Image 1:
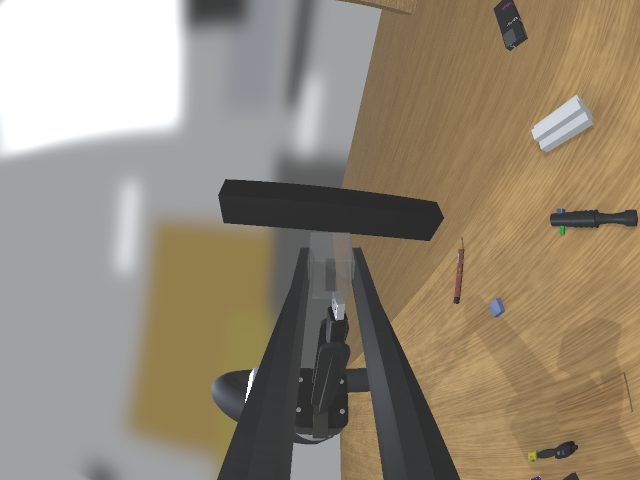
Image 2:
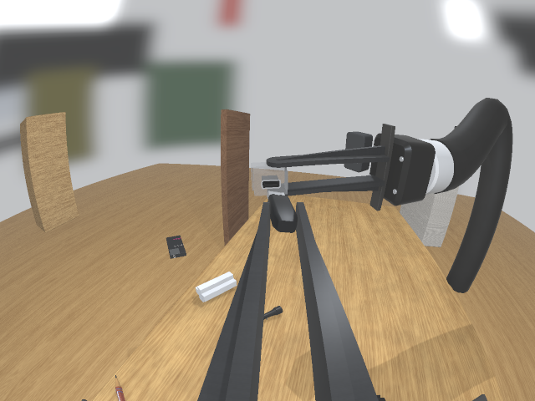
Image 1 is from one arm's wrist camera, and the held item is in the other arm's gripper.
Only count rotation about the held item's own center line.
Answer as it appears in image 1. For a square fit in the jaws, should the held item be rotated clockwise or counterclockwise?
clockwise
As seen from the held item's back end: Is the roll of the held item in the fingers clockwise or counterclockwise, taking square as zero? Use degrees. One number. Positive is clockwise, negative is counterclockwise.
11
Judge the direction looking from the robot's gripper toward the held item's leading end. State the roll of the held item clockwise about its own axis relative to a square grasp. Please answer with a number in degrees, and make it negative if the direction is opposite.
11
